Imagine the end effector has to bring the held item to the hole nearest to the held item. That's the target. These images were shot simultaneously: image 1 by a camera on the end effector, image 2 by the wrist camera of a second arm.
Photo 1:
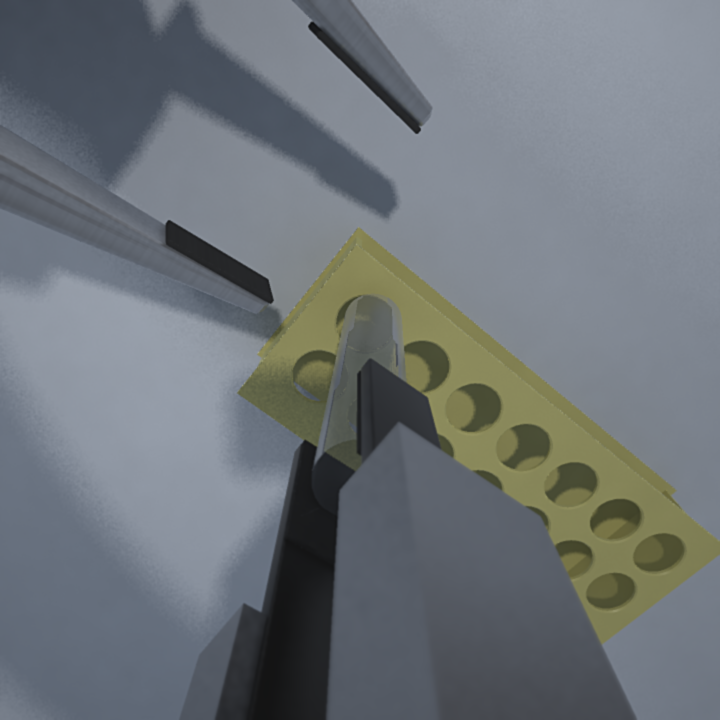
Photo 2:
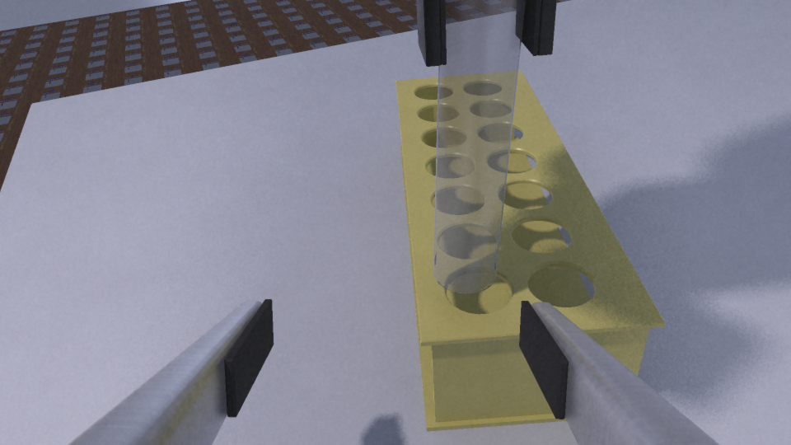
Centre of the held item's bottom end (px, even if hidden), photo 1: (373, 320)
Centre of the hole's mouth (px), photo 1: (365, 324)
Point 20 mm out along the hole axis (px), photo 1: (364, 341)
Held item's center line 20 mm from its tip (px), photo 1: (371, 340)
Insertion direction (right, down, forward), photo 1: [0.01, -0.36, 0.93]
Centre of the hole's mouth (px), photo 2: (478, 289)
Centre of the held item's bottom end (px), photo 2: (464, 274)
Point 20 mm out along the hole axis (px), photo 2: (479, 244)
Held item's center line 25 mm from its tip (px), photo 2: (468, 214)
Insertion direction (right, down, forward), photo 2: [0.07, 0.81, 0.58]
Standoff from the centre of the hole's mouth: 8 mm
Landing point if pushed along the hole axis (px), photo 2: (464, 291)
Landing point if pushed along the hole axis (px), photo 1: (373, 314)
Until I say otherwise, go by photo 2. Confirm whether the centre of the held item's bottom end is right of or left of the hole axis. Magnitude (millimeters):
Left, 5 mm
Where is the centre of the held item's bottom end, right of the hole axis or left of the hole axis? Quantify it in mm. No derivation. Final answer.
Left, 5 mm
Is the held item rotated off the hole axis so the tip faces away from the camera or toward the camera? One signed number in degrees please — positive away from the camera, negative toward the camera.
-0.7
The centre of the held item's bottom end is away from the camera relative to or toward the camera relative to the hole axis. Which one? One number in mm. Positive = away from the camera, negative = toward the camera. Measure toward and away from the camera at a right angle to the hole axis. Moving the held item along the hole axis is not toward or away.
-1
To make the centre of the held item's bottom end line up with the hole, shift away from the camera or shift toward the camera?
Away
